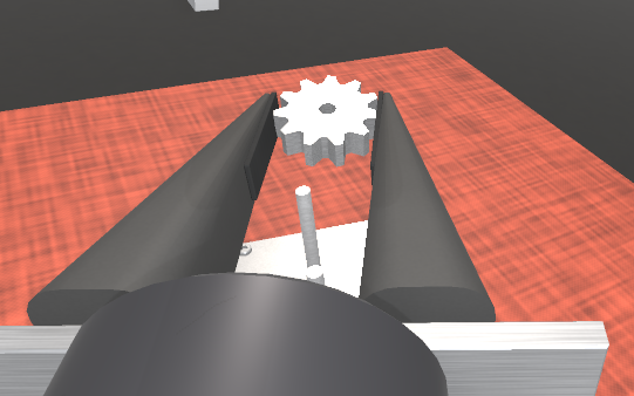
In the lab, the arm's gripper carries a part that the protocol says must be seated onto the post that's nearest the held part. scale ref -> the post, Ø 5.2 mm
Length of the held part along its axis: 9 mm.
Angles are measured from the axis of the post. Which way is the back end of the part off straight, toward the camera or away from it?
Toward the camera, by 10.3°.
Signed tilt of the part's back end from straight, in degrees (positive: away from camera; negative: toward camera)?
-10.3°
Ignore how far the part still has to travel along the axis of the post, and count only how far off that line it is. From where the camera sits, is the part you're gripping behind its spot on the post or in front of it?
In front
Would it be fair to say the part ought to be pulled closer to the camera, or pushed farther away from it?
pushed
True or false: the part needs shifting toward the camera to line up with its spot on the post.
False
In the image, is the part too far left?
No
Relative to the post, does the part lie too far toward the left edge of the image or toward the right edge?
It lies too far toward the right edge.
